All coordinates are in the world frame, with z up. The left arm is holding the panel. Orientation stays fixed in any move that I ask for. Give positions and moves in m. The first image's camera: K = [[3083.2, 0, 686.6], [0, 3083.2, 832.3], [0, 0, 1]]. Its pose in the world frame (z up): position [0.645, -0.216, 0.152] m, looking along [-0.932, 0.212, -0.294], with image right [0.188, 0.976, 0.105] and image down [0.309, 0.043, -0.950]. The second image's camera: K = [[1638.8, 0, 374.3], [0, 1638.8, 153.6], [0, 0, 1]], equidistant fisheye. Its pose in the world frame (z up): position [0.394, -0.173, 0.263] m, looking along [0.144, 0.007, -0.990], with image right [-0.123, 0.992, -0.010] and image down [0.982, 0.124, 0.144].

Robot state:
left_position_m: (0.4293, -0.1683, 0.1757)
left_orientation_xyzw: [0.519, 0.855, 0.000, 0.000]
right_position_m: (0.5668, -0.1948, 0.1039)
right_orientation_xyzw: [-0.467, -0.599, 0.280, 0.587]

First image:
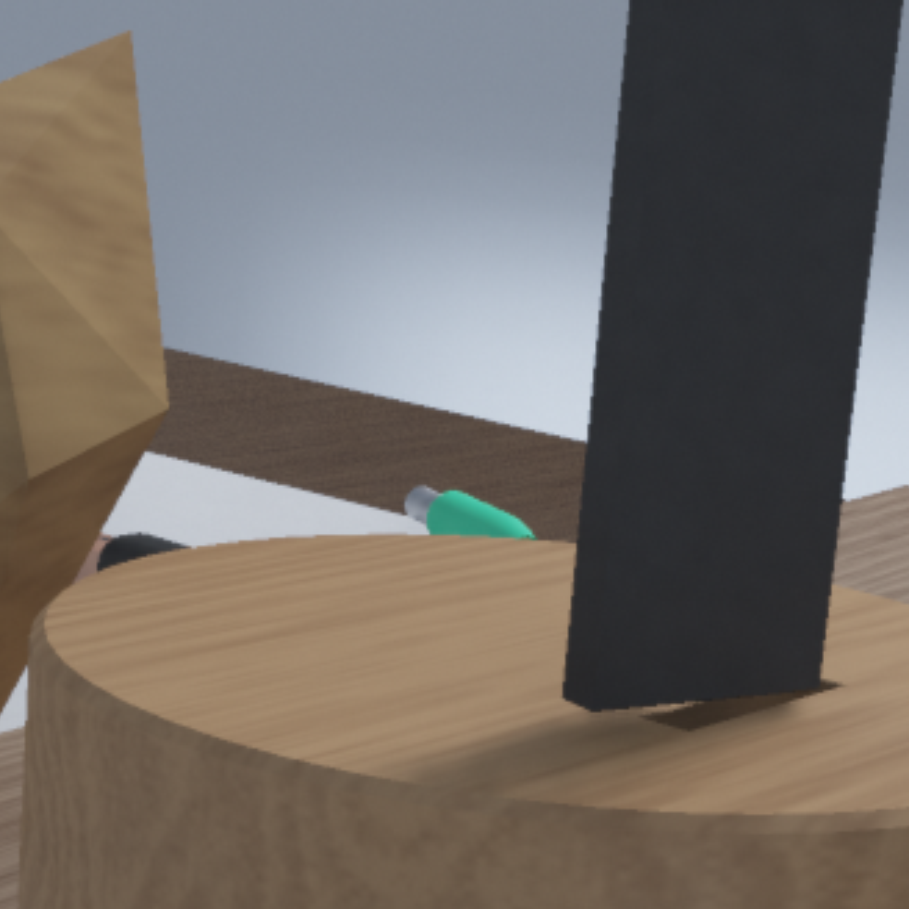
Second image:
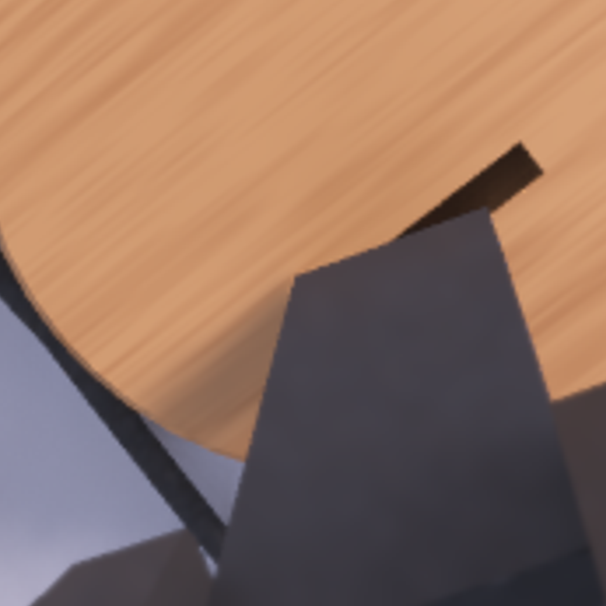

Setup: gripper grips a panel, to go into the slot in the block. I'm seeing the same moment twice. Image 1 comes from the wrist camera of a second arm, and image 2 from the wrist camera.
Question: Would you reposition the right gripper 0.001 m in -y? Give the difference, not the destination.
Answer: (0.0000, -0.0010, 0.0000)
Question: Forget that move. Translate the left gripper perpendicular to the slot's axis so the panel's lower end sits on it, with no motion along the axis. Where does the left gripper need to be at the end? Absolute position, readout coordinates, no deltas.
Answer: (0.4251, -0.1633, 0.1757)
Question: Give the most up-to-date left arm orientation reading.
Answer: [0.519, 0.855, 0.000, 0.000]
